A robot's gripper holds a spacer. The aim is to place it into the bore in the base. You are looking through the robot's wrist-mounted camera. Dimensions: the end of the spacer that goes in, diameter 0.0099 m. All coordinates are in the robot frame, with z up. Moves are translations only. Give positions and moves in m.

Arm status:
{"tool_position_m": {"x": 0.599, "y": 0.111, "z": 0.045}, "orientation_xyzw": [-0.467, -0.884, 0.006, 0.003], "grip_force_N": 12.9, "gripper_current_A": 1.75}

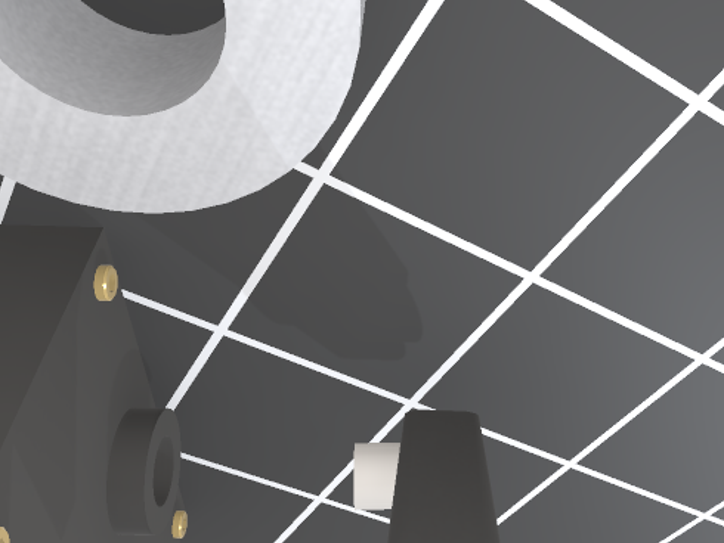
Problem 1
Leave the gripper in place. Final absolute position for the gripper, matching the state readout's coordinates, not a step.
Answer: {"x": 0.599, "y": 0.111, "z": 0.045}
